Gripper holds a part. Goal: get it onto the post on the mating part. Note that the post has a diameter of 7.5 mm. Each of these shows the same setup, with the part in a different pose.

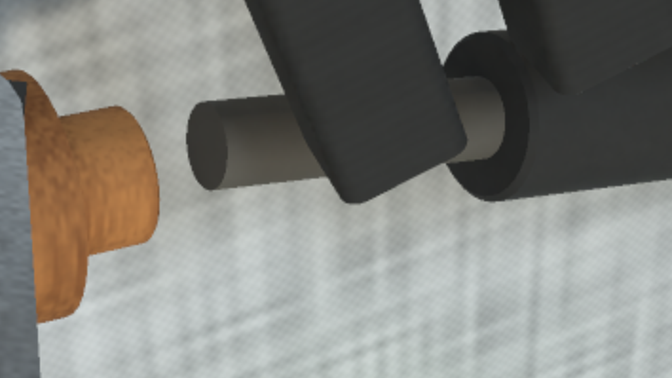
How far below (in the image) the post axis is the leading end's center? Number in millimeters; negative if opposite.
+1.6
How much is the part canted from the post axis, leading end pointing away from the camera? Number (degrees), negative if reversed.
-2.1
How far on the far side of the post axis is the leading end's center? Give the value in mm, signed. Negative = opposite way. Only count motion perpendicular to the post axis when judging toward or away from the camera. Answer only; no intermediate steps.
+2.7
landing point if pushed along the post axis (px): (194, 167)

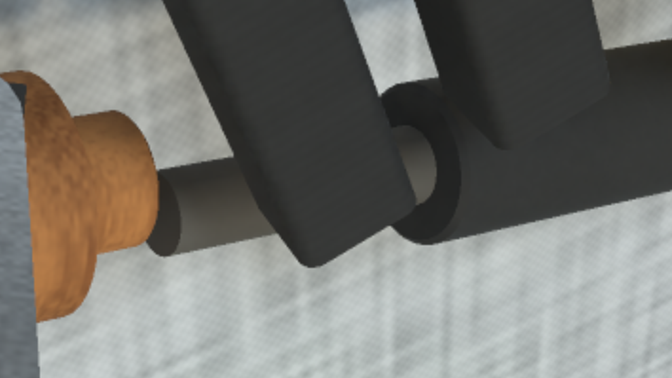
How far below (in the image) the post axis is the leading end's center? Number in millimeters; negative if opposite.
-3.5
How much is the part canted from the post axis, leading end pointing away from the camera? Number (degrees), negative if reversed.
-0.4
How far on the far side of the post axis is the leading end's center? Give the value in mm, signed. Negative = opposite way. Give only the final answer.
+0.2
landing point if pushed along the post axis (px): (149, 173)

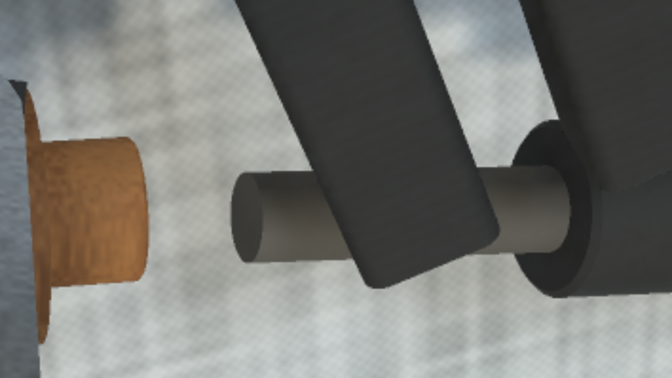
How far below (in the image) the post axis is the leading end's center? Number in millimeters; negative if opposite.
-1.0
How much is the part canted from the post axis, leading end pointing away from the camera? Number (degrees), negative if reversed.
-6.2
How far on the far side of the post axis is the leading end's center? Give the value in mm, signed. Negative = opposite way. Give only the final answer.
+1.4
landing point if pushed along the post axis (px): (239, 206)

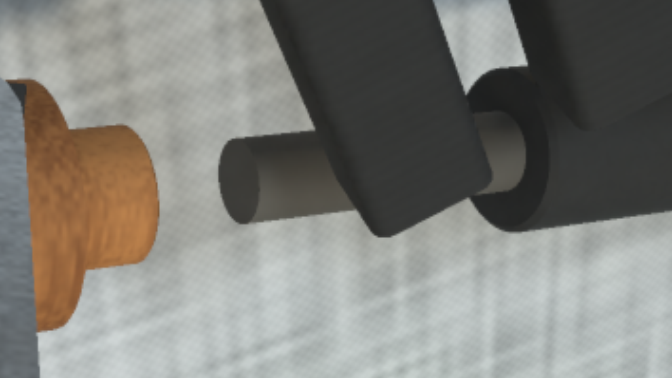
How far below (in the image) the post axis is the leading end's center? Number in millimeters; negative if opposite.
0.0
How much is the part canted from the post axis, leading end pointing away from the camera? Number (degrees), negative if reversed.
0.0
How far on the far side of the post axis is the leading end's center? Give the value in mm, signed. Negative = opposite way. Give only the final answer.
0.0
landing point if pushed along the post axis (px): (238, 181)

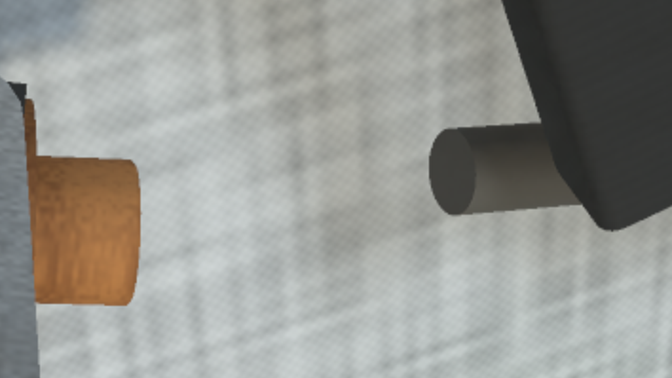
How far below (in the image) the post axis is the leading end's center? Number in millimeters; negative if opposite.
+2.9
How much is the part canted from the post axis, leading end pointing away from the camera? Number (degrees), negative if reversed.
-13.7
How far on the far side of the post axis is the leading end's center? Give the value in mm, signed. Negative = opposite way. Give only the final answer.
+1.7
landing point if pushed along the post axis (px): (444, 206)

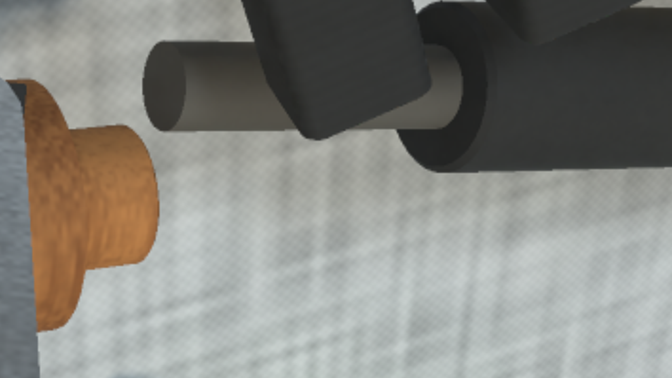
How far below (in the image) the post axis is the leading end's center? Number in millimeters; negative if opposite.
+8.9
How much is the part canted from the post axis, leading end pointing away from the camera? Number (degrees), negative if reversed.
-2.9
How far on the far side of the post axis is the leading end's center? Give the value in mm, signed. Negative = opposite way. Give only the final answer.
+4.0
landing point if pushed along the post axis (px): (142, 193)

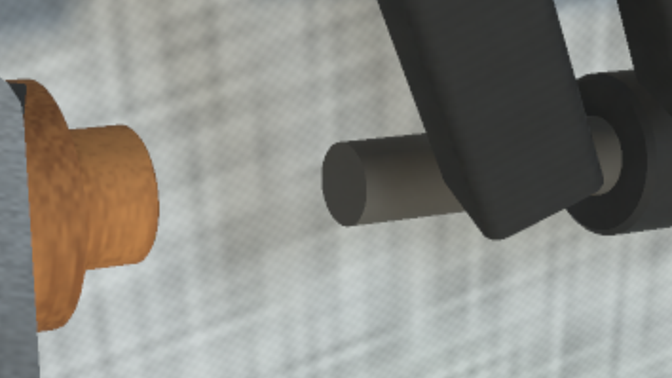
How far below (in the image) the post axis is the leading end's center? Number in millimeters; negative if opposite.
-1.3
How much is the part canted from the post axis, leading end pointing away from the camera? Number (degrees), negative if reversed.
0.0
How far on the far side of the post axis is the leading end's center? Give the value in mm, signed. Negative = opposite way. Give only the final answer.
+1.7
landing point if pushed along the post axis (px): (331, 171)

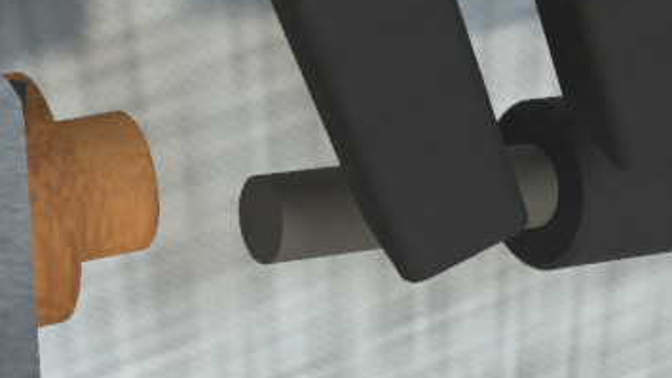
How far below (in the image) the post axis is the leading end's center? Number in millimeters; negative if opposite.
-4.5
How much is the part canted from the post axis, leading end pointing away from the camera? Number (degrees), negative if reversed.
-4.8
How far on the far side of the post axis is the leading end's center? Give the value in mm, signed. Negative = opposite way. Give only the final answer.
+4.3
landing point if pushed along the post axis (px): (229, 169)
